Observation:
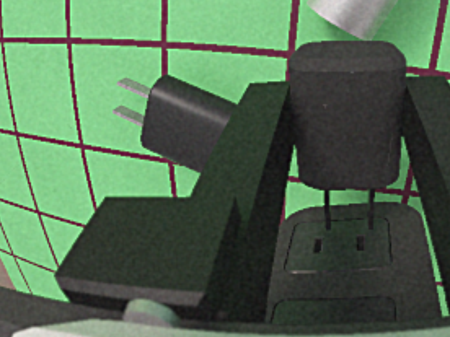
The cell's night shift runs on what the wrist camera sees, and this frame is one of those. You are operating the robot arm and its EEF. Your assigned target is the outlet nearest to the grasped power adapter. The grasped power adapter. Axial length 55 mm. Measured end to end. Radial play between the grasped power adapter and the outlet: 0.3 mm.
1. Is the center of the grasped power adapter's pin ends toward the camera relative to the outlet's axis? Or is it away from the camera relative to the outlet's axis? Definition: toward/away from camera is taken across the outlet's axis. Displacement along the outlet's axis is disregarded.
Away

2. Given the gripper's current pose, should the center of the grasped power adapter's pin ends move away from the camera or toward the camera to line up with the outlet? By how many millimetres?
Toward, 6.2 mm

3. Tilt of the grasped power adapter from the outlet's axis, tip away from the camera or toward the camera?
Away

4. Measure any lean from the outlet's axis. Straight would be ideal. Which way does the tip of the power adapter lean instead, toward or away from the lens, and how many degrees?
Away from the lens, 8°

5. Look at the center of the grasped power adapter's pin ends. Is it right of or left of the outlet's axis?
Right

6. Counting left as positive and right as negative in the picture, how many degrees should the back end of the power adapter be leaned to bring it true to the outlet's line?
5°

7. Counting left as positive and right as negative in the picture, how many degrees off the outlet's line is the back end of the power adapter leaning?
-5°

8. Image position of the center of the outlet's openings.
(339, 243)

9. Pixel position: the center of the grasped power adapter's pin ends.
(349, 223)

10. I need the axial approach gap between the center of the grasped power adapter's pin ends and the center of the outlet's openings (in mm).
2.2 mm

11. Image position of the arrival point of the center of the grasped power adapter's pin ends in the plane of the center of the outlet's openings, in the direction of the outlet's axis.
(350, 229)

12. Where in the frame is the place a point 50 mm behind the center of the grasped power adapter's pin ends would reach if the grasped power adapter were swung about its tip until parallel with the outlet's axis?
(328, 61)
